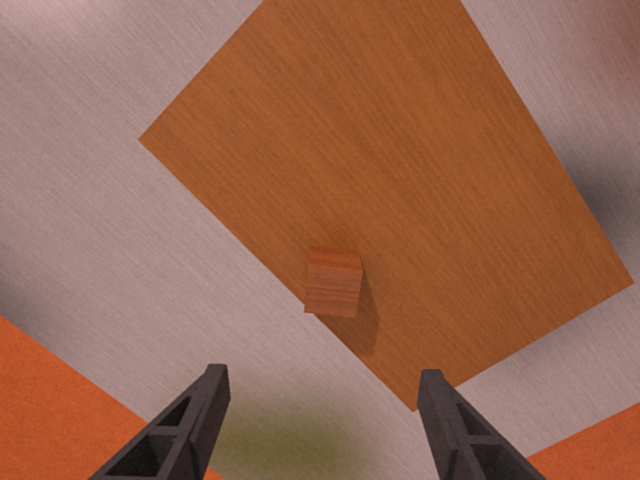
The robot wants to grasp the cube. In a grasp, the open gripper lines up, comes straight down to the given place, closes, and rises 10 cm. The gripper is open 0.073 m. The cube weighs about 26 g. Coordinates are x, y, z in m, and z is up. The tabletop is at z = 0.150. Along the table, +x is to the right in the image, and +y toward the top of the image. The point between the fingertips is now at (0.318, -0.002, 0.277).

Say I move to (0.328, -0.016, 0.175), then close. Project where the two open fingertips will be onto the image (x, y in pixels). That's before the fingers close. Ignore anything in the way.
(286, 286) and (393, 288)

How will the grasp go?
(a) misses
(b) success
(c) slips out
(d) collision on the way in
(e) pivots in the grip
b

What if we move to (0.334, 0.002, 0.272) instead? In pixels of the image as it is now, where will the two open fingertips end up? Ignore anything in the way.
(272, 364) and (458, 369)

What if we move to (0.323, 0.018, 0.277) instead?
(238, 339) and (438, 344)

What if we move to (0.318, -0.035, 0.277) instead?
(237, 443) and (410, 448)

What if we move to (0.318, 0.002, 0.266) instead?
(236, 353) and (412, 358)
